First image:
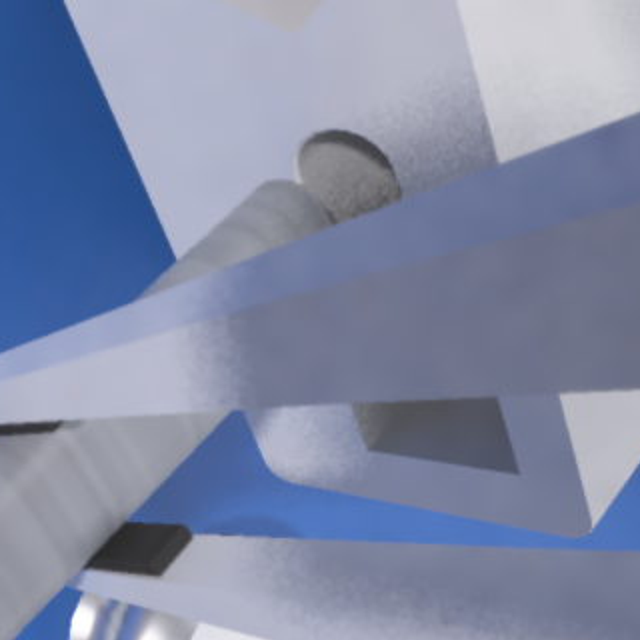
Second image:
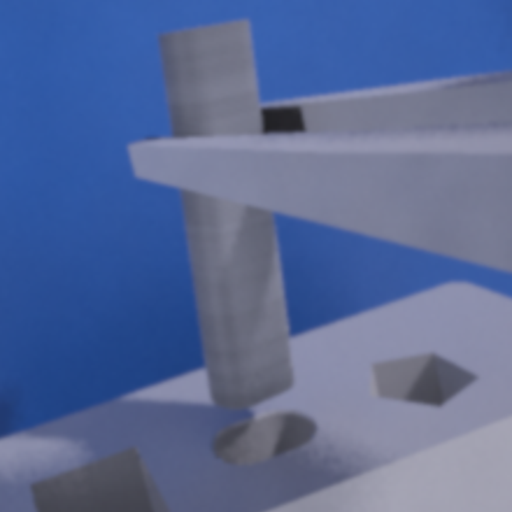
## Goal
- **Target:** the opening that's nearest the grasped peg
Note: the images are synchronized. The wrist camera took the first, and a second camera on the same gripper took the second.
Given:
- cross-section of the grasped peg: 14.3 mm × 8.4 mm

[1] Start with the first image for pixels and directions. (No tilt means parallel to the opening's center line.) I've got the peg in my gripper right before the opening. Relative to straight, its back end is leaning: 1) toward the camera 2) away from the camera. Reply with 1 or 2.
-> 1

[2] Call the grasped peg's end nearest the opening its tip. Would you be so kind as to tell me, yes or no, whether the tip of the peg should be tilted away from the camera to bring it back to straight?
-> No

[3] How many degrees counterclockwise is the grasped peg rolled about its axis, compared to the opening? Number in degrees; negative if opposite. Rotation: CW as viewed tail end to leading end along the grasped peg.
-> 13

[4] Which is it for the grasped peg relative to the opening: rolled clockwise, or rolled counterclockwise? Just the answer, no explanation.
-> counterclockwise

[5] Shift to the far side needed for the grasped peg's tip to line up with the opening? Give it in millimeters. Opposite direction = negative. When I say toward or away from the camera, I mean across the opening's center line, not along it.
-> -0.5

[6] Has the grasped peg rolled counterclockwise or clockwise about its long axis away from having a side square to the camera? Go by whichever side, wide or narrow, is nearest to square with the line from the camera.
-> clockwise

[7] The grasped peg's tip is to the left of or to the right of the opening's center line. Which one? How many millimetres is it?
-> 1.2 mm left

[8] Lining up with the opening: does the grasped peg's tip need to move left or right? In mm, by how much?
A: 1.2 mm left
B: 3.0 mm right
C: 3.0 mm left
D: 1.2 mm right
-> D
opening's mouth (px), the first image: x=351, y=201
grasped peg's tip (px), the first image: x=300, y=240
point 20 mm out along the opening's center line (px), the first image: x=240, y=322
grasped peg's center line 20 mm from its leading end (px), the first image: x=187, y=351
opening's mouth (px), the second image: x=263, y=435
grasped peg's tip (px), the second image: x=252, y=387
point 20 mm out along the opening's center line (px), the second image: x=234, y=316
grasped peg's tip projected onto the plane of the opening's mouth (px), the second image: x=262, y=430
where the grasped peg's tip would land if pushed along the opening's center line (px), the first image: x=339, y=197
